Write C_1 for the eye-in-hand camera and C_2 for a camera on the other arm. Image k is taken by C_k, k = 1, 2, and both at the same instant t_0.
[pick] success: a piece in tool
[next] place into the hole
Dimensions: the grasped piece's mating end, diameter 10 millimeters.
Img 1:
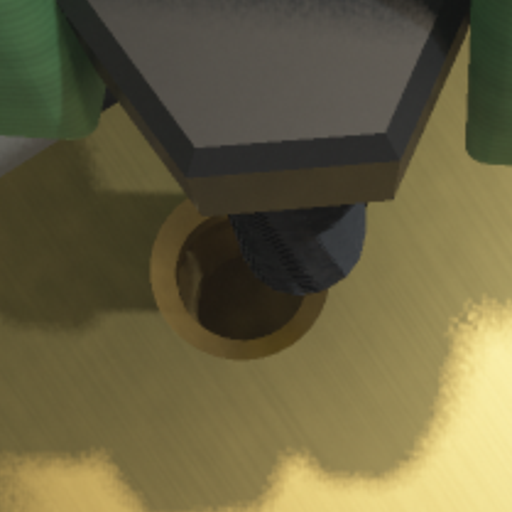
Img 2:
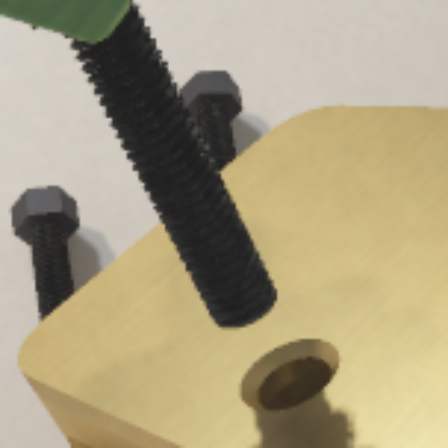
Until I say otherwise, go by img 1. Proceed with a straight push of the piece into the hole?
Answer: Not yet. Shift the piece 5.1 mm left and 1.6 mm toward the bottom of the picture. Then guide it straight in.
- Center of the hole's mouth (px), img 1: (240, 271)
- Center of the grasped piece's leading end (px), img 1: (300, 232)
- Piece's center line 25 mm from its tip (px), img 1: (292, 158)
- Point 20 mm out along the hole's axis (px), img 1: (224, 225)
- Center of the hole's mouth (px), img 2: (289, 373)
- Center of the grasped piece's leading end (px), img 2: (245, 307)
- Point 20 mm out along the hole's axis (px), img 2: (232, 259)
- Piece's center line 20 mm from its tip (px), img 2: (185, 187)
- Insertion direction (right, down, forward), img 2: [0.41, 0.83, 0.38]
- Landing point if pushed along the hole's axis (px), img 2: (271, 359)
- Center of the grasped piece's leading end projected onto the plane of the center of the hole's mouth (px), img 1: (303, 254)
